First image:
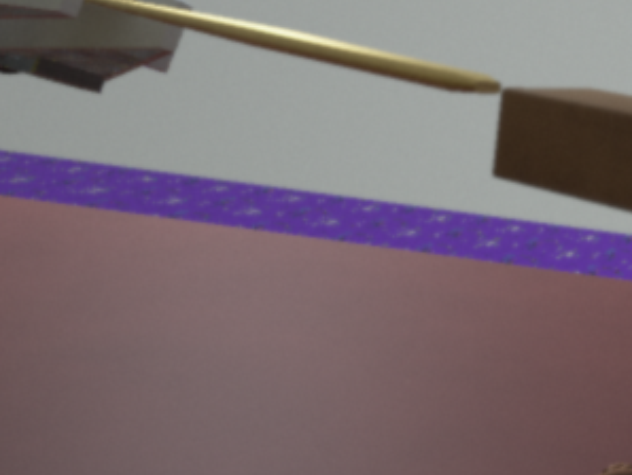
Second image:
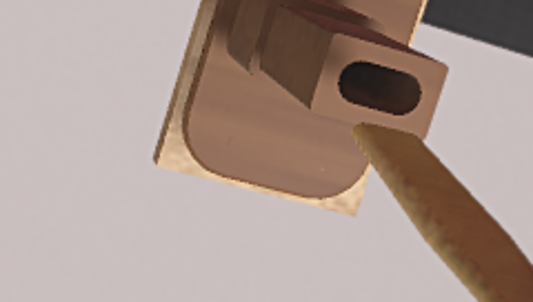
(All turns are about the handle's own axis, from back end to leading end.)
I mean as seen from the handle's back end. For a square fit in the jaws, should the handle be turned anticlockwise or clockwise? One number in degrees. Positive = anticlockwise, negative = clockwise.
+13
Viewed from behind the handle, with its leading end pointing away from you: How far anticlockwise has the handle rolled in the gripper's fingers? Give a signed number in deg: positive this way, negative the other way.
-13
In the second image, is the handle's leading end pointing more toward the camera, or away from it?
away
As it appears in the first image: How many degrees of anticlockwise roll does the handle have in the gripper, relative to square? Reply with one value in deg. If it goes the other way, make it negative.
+13
